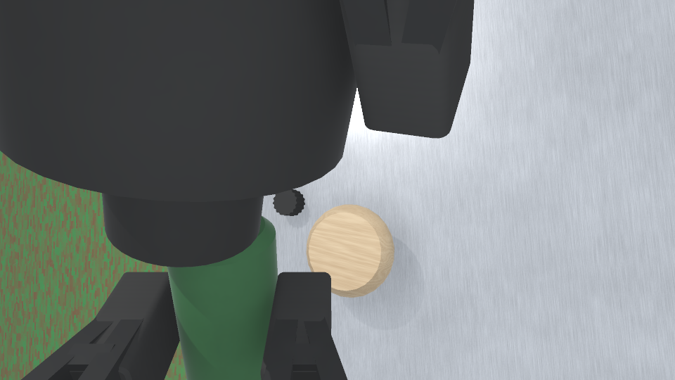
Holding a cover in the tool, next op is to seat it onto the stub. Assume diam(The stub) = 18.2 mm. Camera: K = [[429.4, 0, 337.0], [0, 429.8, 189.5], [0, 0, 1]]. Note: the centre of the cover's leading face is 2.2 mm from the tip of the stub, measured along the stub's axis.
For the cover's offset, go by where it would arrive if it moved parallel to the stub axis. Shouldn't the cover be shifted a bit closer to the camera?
No
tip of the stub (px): (220, 226)
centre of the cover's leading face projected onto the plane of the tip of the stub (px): (188, 233)
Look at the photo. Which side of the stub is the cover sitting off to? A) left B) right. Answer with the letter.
A
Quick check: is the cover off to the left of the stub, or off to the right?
It's off to the left.
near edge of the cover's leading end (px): (188, 268)
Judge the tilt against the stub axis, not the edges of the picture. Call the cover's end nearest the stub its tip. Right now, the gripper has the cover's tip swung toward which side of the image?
Left
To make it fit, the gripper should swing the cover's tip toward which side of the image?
Right
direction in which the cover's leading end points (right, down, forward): [-0.18, 0.87, 0.46]
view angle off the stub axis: 62 degrees
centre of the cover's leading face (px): (186, 221)
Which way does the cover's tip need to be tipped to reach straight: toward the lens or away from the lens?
Toward the lens, by 7°.
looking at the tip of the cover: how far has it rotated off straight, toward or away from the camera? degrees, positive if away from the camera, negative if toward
+7°
